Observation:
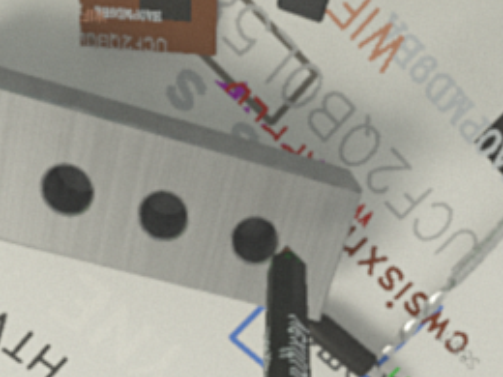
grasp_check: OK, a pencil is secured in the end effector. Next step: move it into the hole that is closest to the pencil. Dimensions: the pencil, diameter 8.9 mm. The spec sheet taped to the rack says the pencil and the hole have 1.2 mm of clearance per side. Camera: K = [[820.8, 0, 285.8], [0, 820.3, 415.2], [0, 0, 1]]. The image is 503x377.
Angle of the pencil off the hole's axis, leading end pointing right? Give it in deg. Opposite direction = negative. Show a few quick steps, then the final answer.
Leading end at (286, 247)
50 mm back along its center line: (286, 359)
If it were straight, that would be at (308, 330)
The difference has a component of 27.4 px left
At about 5.51 px/mm, that's 27.4 / 5.51 = 5.0 mm
Its tail end leans asin(5.0 / 50) = 6° that way, so its leading end points right
So: 6
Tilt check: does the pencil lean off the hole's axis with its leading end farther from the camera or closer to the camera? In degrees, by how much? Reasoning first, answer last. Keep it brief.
If it were straight, the pencil would be seen about 18° from end-on
It's seen about 24° from end-on
Its tail end leans 24 - 18 = 6° farther from the camera, so its leading end points closer to the camera
So: 6° closer
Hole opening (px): (255, 241)
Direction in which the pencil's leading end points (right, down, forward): [0.00, -0.58, 0.81]
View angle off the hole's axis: 17°
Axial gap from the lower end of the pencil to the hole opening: 7.7 mm
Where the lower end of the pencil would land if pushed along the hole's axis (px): (284, 237)
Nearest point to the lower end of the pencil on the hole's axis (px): (257, 250)
